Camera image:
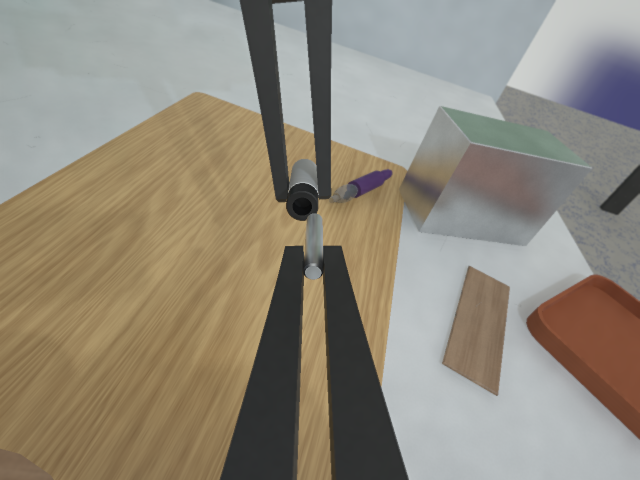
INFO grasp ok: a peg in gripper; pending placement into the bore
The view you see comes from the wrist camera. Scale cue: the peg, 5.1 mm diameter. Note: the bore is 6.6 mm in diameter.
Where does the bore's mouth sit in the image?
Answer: [302, 206]
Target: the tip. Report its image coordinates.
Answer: [314, 219]
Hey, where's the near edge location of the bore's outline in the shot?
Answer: [302, 197]
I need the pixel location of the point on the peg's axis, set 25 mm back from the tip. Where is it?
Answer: [313, 264]
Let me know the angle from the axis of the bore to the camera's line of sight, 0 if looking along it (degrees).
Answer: 24°
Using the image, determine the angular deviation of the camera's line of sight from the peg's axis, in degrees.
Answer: 27°
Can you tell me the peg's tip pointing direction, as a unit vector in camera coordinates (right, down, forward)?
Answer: [0.01, -0.51, 0.86]
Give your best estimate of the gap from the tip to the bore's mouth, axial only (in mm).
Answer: 10.0 mm
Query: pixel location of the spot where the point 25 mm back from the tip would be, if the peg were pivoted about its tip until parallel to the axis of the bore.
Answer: [314, 262]
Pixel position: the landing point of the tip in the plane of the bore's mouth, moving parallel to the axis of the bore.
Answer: [314, 206]
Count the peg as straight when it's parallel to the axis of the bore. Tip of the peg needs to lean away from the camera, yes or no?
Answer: Yes
